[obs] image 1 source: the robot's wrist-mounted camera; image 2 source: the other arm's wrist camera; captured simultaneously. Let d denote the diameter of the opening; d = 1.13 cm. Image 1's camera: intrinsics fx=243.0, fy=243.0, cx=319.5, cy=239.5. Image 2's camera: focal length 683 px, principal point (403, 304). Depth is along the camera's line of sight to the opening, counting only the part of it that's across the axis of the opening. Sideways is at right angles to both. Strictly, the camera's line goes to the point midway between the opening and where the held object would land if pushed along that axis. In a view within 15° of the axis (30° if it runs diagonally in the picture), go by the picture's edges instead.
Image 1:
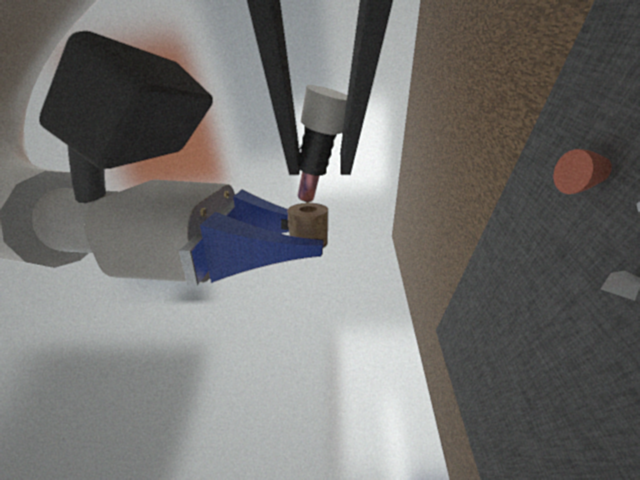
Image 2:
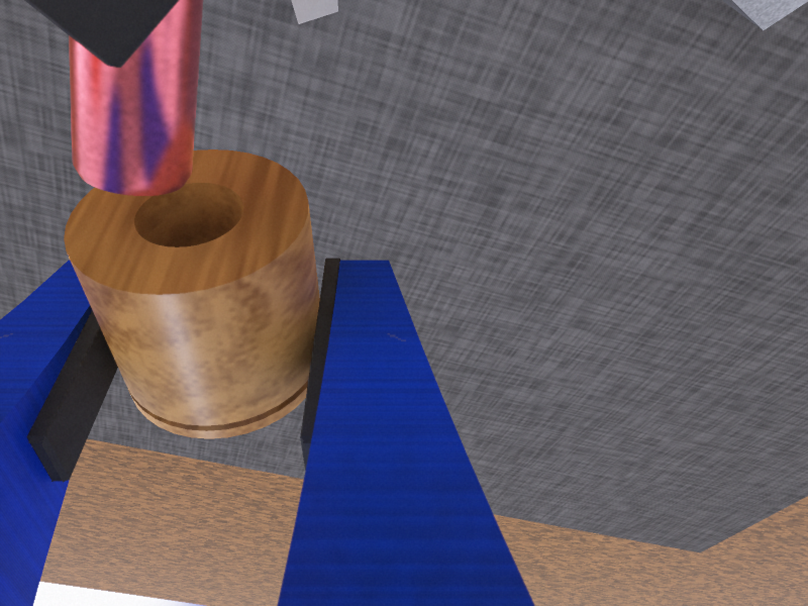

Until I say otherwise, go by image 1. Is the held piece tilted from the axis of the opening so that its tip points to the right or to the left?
left
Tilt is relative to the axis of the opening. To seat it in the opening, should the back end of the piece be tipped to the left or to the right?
left
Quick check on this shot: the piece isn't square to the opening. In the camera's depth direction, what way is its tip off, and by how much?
Away from the camera, 13.8°
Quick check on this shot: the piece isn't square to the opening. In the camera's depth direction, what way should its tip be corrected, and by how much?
Toward the camera, 13.8°
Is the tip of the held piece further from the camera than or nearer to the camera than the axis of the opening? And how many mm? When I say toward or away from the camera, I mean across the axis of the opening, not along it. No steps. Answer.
further, 3.9 mm
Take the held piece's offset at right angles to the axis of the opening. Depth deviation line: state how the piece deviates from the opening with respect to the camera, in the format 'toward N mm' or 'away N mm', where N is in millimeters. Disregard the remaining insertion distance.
away 3.9 mm
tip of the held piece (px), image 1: (305, 197)
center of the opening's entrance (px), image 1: (308, 209)
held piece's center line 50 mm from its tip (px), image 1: (325, 110)
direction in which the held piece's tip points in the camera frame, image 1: [-0.23, 0.74, 0.63]
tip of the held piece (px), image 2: (133, 175)
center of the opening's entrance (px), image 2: (189, 213)
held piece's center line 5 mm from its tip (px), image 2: (134, 125)
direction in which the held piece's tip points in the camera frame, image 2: [-0.21, 0.84, 0.49]
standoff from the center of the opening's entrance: 5.9 mm
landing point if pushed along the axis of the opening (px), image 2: (149, 223)
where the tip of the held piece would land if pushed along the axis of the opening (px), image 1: (305, 206)
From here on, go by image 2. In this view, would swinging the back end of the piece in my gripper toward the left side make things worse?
No
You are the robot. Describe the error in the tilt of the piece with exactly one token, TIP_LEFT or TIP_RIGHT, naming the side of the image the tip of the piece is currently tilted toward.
TIP_LEFT
